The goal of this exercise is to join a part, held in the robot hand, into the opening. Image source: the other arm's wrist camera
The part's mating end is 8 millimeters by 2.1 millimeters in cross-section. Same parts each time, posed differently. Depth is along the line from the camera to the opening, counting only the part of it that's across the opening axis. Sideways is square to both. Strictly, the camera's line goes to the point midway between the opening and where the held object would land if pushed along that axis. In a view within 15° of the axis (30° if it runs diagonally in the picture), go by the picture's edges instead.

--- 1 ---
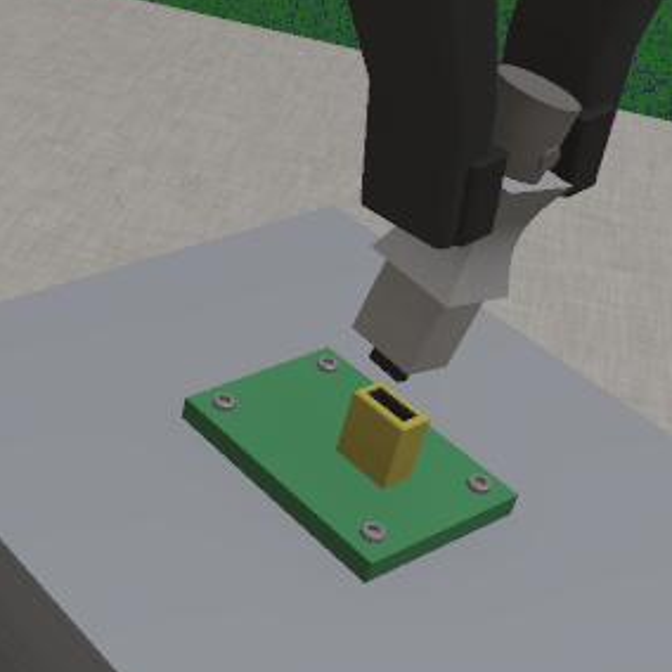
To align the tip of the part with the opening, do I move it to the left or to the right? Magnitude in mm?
Right, 2.8 mm

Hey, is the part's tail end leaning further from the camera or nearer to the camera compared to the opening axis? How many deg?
Further, 6 degrees

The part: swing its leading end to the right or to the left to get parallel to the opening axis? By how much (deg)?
Right, 9 degrees

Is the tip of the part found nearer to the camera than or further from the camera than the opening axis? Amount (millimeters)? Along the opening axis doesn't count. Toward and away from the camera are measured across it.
Nearer, 3.4 mm
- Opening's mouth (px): (391, 404)

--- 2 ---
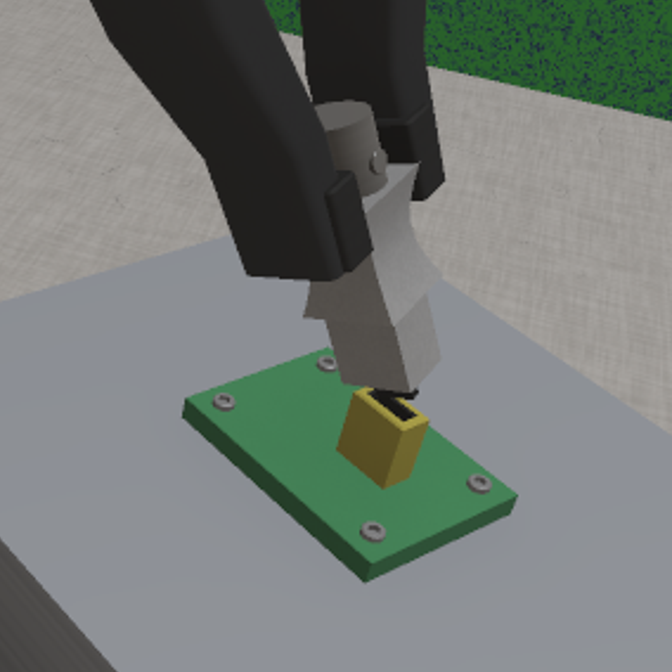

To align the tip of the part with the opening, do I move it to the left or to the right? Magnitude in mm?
Left, 0.4 mm

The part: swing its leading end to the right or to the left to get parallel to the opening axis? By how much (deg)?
Left, 26 degrees

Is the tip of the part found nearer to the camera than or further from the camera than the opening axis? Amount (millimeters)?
Nearer, 0.4 mm
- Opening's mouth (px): (391, 404)

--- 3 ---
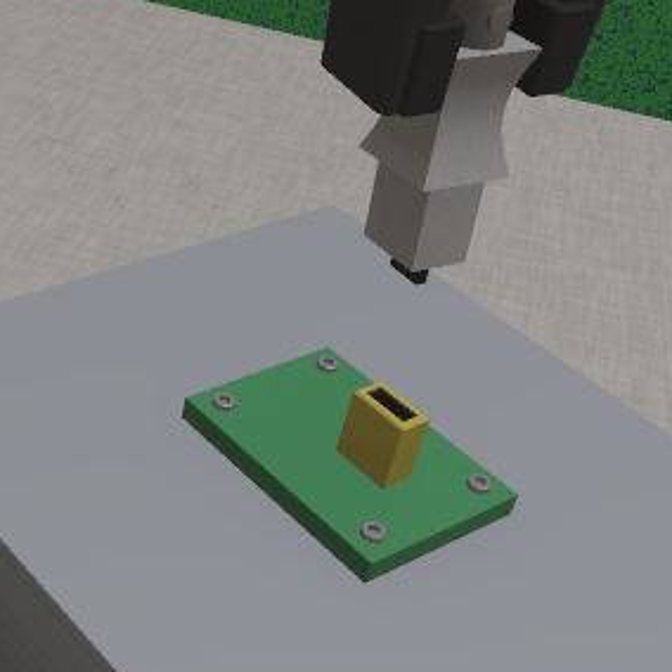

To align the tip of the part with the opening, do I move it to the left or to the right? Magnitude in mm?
Right, 4.4 mm

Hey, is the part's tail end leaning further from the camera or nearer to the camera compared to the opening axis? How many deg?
Further, 3 degrees

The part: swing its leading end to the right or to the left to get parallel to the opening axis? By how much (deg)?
Left, 4 degrees

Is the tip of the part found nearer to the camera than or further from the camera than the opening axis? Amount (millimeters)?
Further, 1.9 mm
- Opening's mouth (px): (391, 404)

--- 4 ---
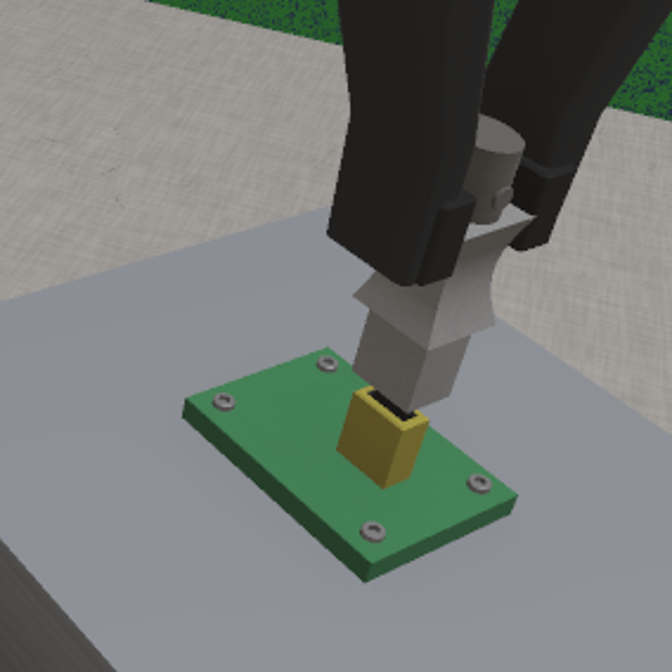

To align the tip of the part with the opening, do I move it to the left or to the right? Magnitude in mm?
Left, 0.2 mm

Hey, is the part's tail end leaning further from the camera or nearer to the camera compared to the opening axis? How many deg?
0 degrees

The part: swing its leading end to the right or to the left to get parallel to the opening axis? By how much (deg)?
0 degrees

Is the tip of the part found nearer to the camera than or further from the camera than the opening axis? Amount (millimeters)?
Nearer, 0.5 mm
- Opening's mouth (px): (391, 404)

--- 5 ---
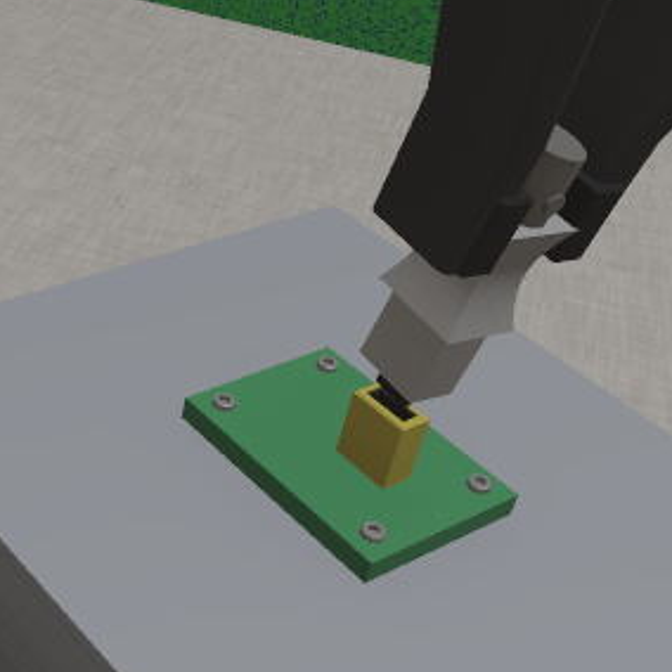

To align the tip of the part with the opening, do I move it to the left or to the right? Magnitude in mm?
Right, 0.5 mm

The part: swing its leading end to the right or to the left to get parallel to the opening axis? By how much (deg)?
Right, 11 degrees

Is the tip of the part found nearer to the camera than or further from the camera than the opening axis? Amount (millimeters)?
Further, 0.1 mm
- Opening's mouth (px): (391, 404)

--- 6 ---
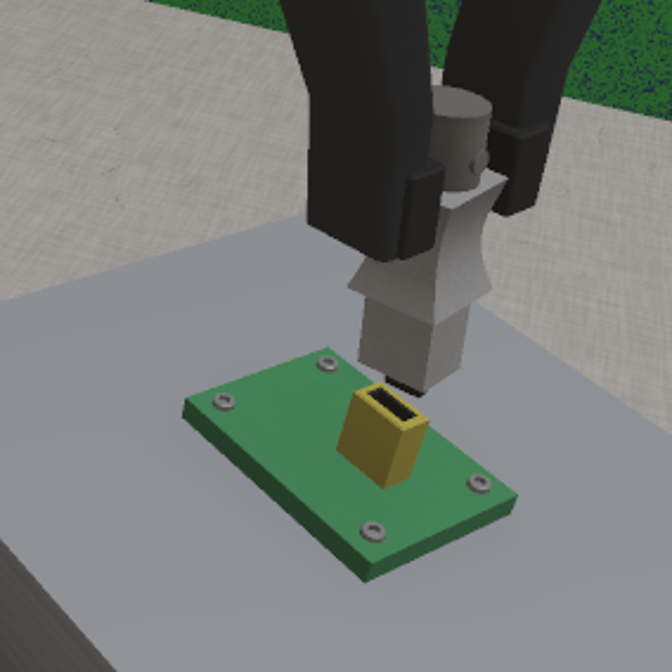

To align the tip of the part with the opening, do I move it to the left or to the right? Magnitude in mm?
Left, 1.4 mm

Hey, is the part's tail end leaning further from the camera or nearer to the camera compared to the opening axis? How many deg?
0 degrees

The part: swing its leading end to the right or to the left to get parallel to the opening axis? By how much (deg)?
Left, 8 degrees

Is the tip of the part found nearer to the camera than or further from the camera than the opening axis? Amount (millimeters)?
Further, 0.9 mm
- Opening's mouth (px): (391, 404)

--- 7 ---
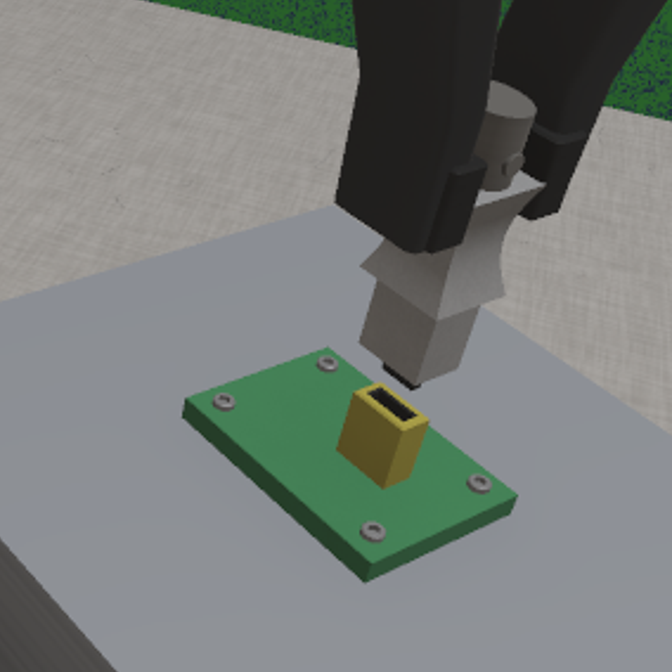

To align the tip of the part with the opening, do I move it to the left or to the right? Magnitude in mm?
0.0 mm

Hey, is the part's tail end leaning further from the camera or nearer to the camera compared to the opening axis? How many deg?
0 degrees

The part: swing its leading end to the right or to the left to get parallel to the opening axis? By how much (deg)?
0 degrees

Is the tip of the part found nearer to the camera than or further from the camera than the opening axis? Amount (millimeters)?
0.0 mm
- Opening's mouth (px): (391, 404)

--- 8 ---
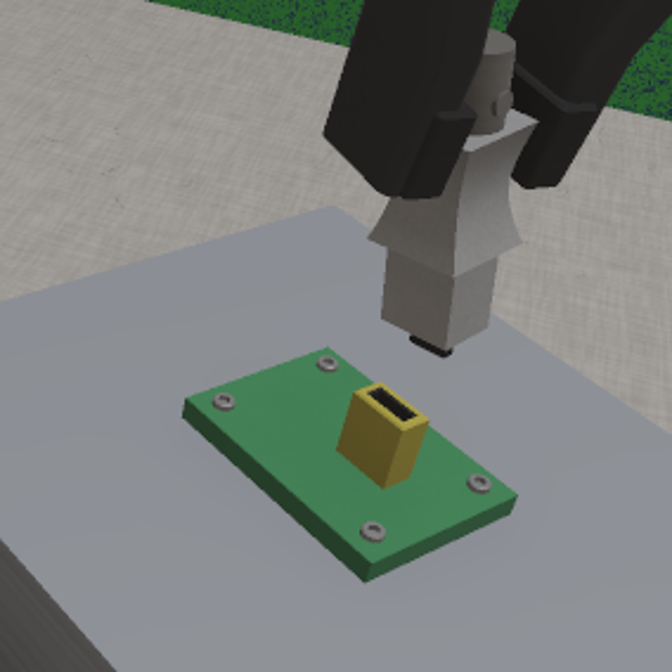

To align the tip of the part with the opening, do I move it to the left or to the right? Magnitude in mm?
Left, 3.4 mm

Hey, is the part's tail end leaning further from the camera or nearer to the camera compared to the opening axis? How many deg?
0 degrees

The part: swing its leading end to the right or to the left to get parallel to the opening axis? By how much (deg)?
Left, 10 degrees

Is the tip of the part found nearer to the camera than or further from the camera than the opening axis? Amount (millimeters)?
Nearer, 2.8 mm
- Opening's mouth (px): (391, 404)
